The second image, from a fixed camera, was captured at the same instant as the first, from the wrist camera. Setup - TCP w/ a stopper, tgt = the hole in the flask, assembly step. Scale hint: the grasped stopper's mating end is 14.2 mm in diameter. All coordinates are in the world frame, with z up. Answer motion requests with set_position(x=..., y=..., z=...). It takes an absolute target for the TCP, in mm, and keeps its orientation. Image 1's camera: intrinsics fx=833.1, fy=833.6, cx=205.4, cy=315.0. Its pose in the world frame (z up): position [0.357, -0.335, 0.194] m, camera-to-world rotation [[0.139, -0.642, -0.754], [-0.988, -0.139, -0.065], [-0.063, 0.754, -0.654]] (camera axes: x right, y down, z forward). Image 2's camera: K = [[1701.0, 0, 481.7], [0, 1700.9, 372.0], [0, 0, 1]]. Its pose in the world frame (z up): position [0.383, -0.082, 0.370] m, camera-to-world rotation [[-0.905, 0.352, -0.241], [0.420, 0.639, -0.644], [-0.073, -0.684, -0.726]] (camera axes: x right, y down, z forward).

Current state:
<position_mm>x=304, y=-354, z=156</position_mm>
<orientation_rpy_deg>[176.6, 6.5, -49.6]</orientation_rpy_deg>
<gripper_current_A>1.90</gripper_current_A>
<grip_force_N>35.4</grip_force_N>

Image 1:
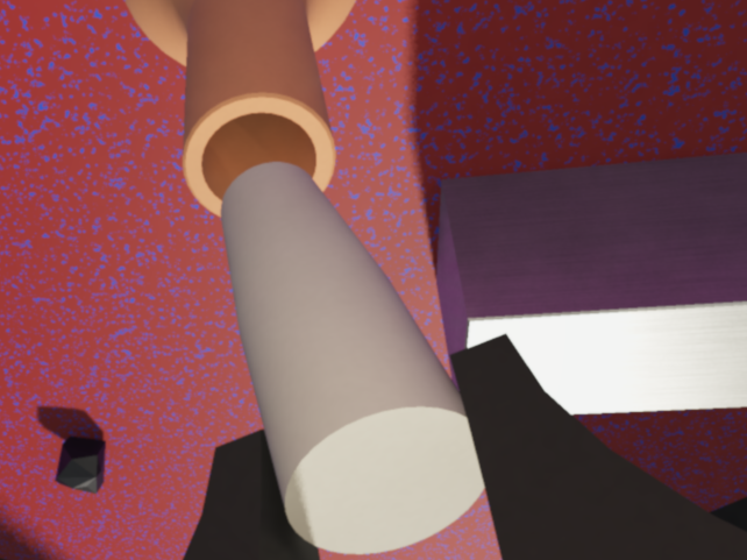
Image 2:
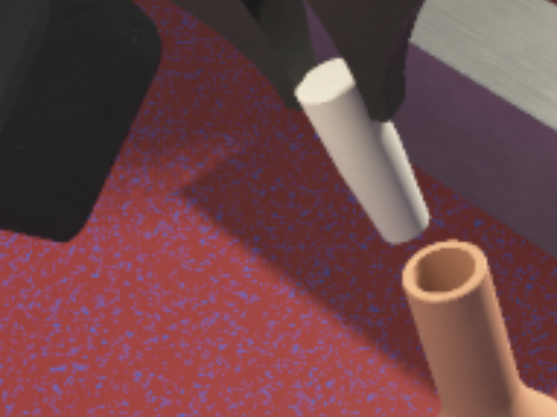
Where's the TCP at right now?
x=304, y=-354, z=156
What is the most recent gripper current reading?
1.90 A
